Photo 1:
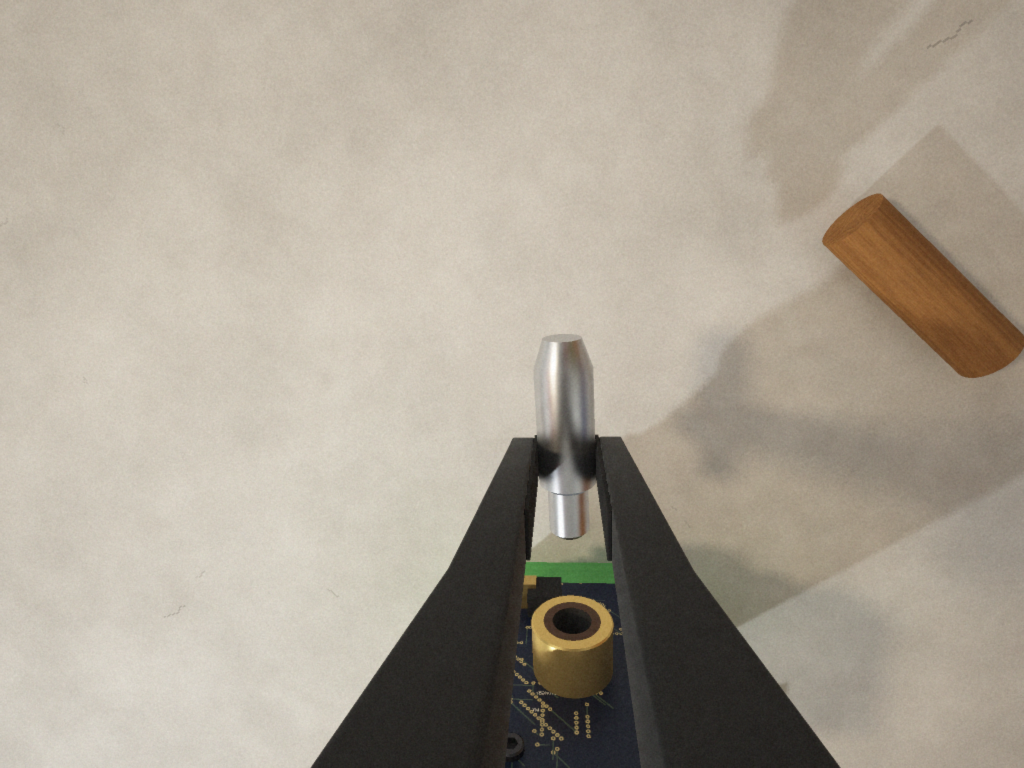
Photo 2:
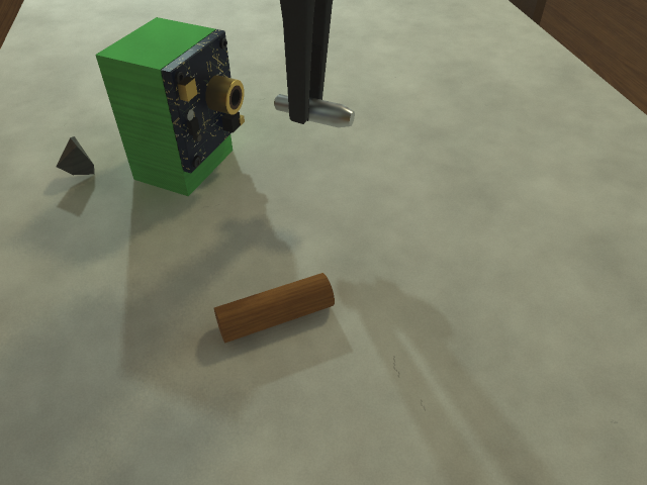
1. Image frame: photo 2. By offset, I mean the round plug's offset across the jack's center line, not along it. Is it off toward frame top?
Yes
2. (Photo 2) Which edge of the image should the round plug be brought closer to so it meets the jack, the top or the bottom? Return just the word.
bottom
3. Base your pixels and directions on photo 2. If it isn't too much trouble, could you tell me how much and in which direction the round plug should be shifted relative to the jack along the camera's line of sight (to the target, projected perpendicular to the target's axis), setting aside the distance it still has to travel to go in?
1.9 mm away from the camera
